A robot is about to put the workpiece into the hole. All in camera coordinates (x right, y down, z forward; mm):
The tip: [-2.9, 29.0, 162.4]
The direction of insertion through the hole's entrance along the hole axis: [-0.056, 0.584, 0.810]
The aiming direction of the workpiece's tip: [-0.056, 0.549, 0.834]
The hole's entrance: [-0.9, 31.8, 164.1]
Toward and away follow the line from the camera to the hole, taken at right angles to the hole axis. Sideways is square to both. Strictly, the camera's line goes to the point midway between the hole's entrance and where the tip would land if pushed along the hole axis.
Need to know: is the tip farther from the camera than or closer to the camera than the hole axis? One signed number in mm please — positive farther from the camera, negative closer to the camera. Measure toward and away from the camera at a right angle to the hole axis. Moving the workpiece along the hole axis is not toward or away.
+1.1

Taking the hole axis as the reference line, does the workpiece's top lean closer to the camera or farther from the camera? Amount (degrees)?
Closer, 2.4 degrees

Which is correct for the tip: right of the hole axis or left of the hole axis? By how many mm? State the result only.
Left, 2.3 mm
